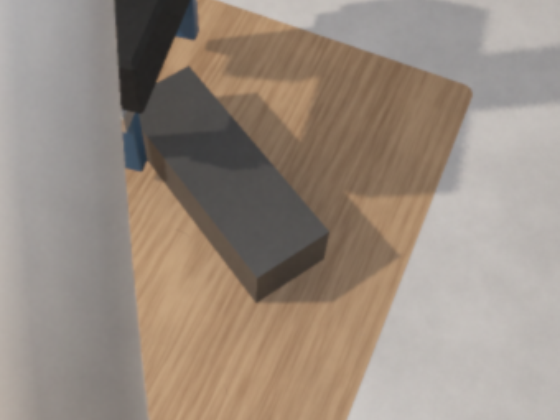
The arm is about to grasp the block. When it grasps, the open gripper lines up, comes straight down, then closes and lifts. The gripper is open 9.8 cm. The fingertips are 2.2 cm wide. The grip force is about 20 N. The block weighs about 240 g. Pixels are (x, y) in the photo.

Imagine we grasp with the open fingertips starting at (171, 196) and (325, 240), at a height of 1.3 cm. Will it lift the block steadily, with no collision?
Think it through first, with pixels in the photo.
Way in: a finger hits the block at (173, 162).
Answer: No
